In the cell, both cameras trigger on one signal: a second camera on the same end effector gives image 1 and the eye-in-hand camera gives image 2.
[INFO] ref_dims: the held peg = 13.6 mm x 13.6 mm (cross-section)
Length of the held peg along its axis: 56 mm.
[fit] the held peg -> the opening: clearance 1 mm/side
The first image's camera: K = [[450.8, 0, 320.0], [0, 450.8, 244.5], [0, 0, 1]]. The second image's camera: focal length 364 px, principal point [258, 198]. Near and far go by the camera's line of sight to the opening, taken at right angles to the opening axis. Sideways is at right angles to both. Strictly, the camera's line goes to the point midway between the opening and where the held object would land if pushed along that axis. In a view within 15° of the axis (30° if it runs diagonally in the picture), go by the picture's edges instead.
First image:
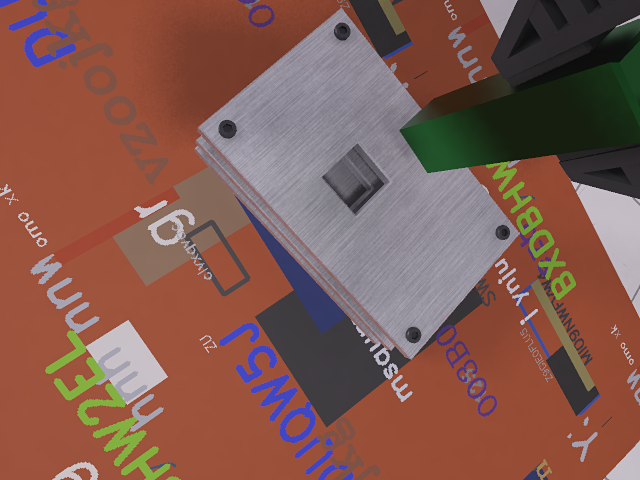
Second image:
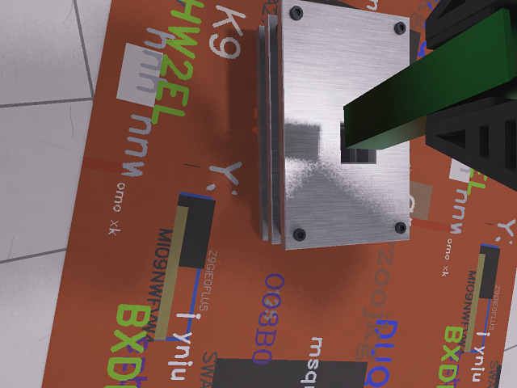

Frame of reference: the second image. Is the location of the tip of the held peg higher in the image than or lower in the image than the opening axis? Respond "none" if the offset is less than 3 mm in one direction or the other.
higher
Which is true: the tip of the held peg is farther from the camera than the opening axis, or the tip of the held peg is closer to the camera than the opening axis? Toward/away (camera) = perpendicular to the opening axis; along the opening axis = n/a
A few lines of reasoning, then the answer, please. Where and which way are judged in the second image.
The second image: tip at [361, 129], opening at [358, 142]
The first image: tip at [429, 136], opening at [357, 179]
Let g be the gap along the axis, d the offset away from the second image's camera, and s the offset downward in the second image
s ≈ -4.5 mm
In the second image it looks 1.5 mm out along the axis: 0.57 g + 0.82 d + 0.02 s = 1.5
In the first image it looks 21.2 mm out along the axis: 0.41 g - 0.78 d - 0.47 s = 21.2
Solving: g = 21.6 mm, d = -13.1 mm
Answer: closer
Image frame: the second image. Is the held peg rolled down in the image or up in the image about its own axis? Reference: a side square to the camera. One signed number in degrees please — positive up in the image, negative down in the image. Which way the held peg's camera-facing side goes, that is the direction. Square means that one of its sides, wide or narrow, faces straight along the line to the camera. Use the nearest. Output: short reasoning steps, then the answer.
Across its tip, its midline runs from [360, 110] to [362, 147]
Square to the camera, that would run from [353, 111] to [369, 146]
So it's rolled about 25° up in the image
Answer: +25
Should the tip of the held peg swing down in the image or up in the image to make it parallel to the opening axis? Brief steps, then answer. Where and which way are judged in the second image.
Tip at [361, 129]
50 mm back along its center line: [507, 60]
If it were straight, that would be at [510, 92]
The difference has a component of 31.5 px up in the image
At about 5.16 px/mm, that's 31.5 / 5.16 = 6.1 mm
Its rear end leans asin(6.1 / 50) = 7° that way, so its tip points down in the image
Answer: up
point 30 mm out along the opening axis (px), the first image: [405, 158]
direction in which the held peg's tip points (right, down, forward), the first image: [-0.38, -0.06, 0.92]
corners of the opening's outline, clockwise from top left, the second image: [341, 122], [375, 123], [375, 162], [341, 162]
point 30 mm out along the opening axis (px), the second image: [413, 132]
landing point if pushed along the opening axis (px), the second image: [328, 137]
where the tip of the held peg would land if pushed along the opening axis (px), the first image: [391, 154]
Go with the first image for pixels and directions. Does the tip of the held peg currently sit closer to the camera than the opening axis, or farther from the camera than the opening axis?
farther
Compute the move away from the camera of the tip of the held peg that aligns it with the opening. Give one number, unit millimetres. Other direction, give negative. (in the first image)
-13.6
